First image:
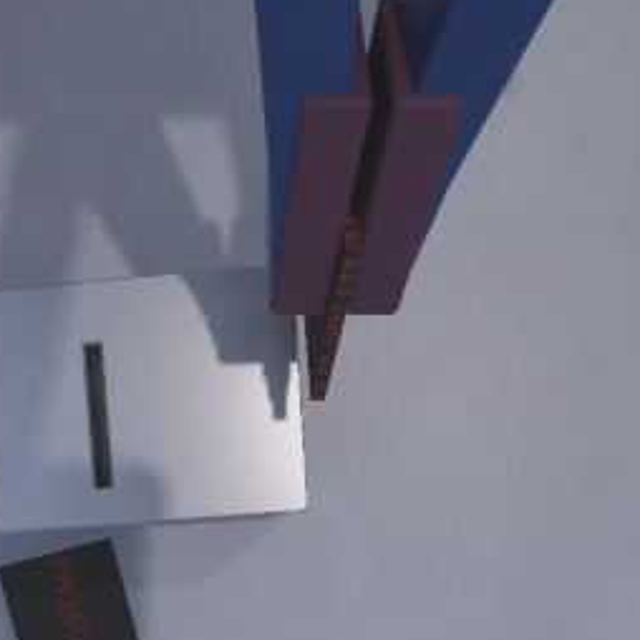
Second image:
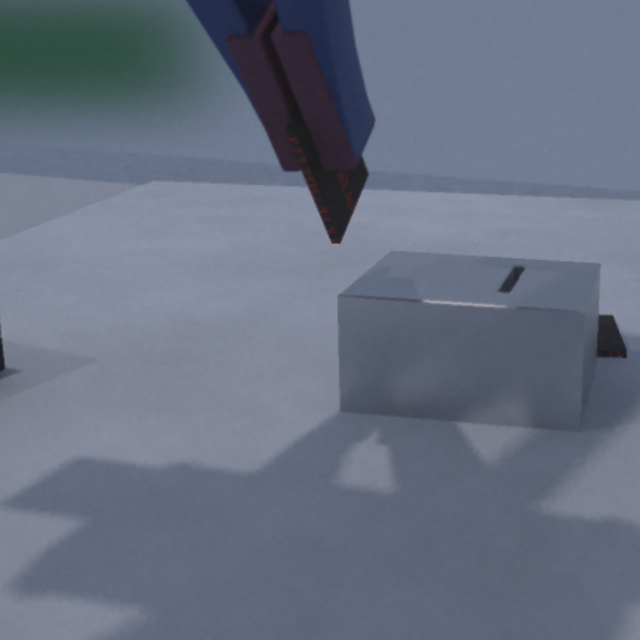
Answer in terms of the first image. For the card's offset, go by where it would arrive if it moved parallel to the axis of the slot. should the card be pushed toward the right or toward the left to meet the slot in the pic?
toward the left

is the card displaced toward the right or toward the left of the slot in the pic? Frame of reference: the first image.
toward the right

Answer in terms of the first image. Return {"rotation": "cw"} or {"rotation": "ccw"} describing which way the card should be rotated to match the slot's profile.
{"rotation": "ccw"}

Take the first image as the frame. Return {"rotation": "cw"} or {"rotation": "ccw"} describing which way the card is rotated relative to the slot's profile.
{"rotation": "cw"}

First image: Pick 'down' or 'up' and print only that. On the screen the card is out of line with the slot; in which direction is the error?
up

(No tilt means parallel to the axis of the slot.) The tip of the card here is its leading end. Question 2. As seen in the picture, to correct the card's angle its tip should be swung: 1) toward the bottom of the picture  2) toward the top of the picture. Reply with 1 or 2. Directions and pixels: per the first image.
2

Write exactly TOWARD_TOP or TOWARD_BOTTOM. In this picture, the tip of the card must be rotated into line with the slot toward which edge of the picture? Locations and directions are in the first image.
TOWARD_TOP

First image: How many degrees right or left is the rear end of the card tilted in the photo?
5° right.

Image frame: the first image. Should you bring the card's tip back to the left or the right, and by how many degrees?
The right, 5°
